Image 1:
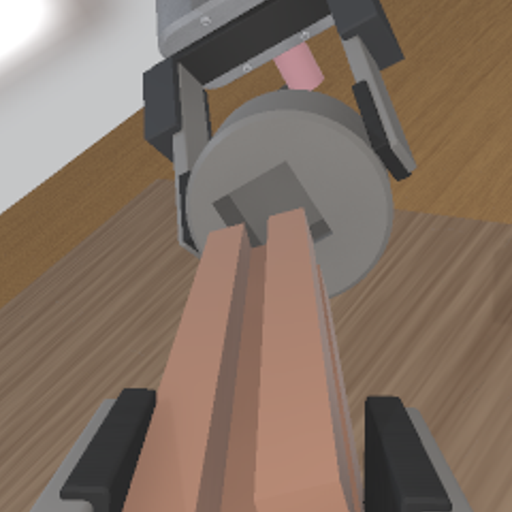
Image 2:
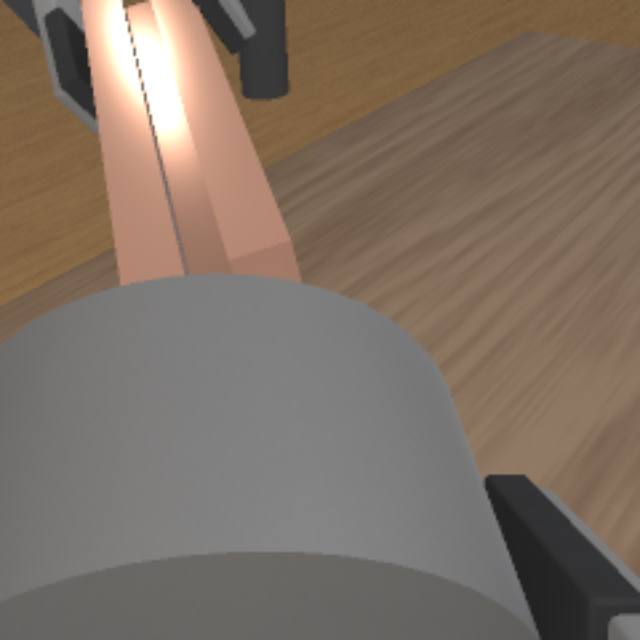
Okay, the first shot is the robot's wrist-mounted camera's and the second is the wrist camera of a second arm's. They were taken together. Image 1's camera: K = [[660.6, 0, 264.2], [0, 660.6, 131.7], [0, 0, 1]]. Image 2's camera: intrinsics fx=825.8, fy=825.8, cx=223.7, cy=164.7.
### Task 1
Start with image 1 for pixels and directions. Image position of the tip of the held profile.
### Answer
(269, 264)
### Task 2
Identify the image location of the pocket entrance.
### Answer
(272, 218)
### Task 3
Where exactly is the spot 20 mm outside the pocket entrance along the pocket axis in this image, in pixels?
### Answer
(265, 242)
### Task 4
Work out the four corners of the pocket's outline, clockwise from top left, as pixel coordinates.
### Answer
(211, 203), (285, 160), (333, 233), (259, 273)
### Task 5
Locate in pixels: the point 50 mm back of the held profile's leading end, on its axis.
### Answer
(266, 342)
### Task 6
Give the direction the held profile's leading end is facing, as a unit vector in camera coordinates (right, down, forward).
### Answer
[0.02, -0.17, 0.99]
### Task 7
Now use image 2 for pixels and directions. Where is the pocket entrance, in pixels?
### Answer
(241, 443)
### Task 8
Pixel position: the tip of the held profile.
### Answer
(227, 323)
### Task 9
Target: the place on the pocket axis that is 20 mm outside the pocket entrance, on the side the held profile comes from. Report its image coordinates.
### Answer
(231, 343)
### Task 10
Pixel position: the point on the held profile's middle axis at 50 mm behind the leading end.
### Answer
(183, 162)
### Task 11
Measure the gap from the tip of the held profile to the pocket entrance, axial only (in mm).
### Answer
29 mm
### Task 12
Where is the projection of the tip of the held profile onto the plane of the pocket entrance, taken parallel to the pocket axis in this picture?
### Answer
(240, 460)
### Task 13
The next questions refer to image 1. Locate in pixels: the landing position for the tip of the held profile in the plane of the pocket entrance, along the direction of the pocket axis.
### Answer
(278, 227)
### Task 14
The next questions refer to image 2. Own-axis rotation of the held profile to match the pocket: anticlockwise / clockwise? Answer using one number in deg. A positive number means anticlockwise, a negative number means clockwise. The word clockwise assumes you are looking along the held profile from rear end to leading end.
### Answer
17
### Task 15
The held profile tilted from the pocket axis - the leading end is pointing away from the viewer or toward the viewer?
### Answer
away
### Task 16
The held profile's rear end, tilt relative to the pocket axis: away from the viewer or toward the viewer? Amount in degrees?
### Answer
toward, 2 degrees
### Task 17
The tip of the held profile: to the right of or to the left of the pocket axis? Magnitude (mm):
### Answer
0 mm
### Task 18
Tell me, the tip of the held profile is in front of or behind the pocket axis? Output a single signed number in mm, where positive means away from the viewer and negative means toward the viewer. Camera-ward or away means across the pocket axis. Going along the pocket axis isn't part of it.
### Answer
4
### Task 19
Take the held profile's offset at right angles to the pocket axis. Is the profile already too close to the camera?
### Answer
No
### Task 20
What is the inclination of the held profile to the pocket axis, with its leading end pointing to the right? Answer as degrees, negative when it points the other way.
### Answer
7
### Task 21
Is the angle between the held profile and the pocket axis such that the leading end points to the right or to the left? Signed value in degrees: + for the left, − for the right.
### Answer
-7
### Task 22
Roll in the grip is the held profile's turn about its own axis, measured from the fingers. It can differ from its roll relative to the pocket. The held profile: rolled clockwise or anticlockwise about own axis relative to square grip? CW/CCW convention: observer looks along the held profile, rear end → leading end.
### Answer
anticlockwise
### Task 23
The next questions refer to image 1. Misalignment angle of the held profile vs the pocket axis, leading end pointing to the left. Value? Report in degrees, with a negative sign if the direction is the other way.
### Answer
4
